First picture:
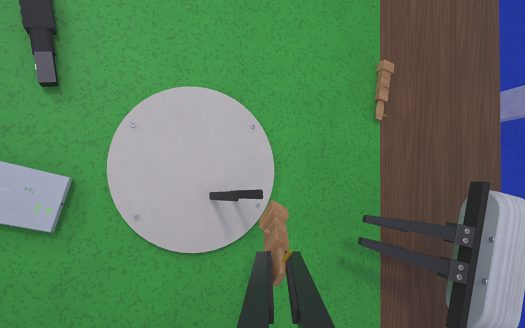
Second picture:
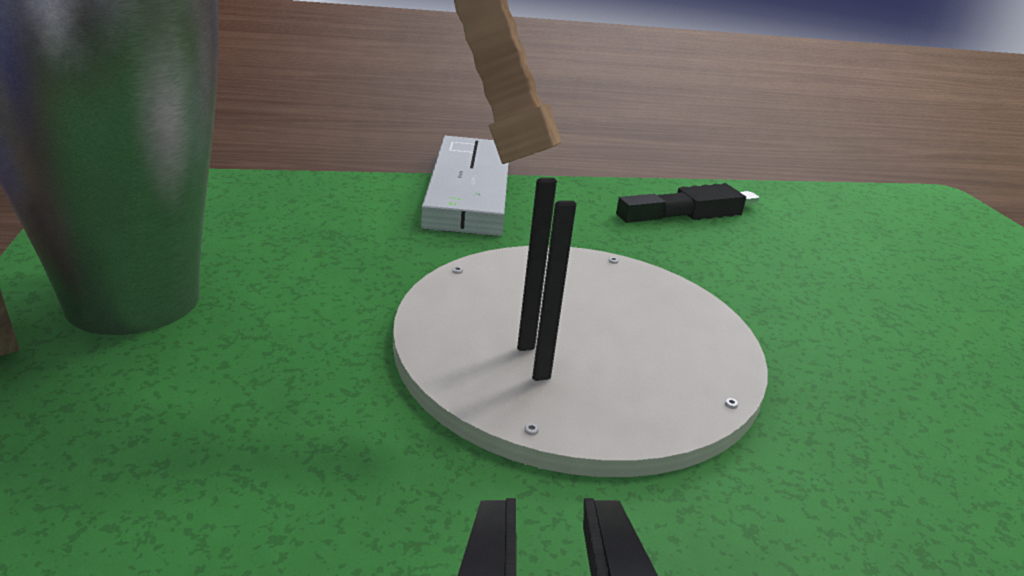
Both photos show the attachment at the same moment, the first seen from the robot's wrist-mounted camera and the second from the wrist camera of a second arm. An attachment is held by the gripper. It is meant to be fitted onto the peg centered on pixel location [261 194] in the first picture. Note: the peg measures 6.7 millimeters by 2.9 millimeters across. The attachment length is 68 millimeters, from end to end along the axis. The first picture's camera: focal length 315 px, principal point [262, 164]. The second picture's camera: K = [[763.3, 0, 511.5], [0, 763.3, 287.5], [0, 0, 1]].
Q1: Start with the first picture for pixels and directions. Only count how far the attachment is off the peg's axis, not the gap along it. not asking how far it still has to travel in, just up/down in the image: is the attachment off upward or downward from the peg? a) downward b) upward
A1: a
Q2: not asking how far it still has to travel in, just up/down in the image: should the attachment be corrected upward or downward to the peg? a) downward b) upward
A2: b
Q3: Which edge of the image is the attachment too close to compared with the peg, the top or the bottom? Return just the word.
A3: bottom
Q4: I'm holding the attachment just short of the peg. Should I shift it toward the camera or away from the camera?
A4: I should shift it toward the camera.
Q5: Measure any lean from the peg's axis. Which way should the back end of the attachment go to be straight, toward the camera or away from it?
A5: Away from the camera, by 22.6°.
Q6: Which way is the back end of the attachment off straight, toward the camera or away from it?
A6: Toward the camera, by 22.6°.
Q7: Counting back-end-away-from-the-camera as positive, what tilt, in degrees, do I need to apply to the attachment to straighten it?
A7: 22.6 degrees
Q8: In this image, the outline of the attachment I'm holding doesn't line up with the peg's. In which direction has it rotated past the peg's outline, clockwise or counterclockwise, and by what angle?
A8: Clockwise, 30.2°.
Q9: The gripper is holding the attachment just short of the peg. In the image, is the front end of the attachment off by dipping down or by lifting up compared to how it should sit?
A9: up
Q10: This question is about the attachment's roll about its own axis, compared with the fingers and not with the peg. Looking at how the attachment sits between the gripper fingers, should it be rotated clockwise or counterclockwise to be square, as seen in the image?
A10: Counterclockwise
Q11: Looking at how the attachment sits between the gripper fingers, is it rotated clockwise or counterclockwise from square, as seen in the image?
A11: Clockwise
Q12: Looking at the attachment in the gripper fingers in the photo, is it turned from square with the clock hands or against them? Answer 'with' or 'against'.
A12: with
